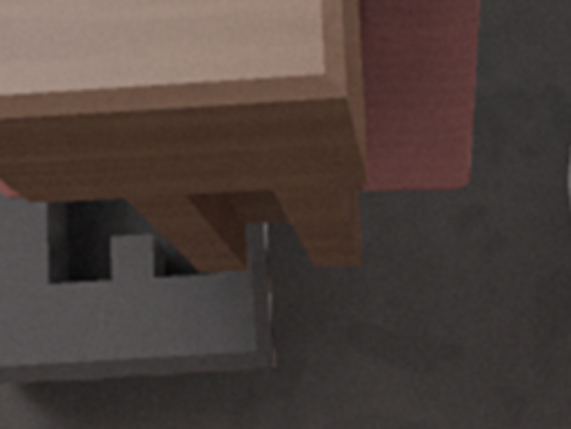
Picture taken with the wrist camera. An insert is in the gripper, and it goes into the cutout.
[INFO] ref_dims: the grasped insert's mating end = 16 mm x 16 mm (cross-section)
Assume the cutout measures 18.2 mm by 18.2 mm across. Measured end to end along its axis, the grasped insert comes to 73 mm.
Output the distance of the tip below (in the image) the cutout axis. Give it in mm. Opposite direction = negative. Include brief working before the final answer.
Tip at (279, 191), cutout at (129, 194)
Gap along the axis ≈ 9.5 mm
Pushed straight in, it lands at (280, 202)
Its miss has a component of 9.4 px toward the bottom of the picture
Scale that way ≈ 9.28 px/mm
Offset = 9.4 / 9.28 = 1.0 mm
Answer: 1.0
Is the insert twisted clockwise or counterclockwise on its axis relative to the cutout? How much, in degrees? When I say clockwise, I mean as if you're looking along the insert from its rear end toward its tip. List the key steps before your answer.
Across its tip, its midline runs from (212, 195) to (348, 187)
Matched to the cutout, that would run from (212, 196) to (348, 186)
So it's rolled about 1° clockwise
Answer: Clockwise, 1°
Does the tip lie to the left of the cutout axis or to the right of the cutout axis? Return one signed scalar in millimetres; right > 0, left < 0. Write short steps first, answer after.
Tip at (279, 191), cutout at (129, 194)
Gap along the axis ≈ 9.5 mm
Pushed straight in, it lands at (280, 202)
Its miss has a component of 150.5 px right
Scale that way ≈ 9.25 px/mm
Offset = 150.5 / 9.25 = 16.3 mm
Answer: 16.3
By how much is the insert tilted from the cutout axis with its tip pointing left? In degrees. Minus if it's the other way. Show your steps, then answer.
Tip at (279, 191)
50 mm back along its center line: (197, 36)
If it were straight, that would be at (275, 95)
The difference has a component of 78.1 px left
At about 14.7 px/mm, that's 78.1 / 14.7 = 5.3 mm
Its rear end leans asin(5.3 / 50) = 6° that way, so its tip points right
Answer: -6
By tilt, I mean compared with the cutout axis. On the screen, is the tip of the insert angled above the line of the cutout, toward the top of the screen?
No
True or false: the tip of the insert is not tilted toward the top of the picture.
True
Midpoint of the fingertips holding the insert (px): (233, 143)
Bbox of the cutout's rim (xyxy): [44, 107, 217, 283]
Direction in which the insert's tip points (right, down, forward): [0.14, 0.33, 0.93]
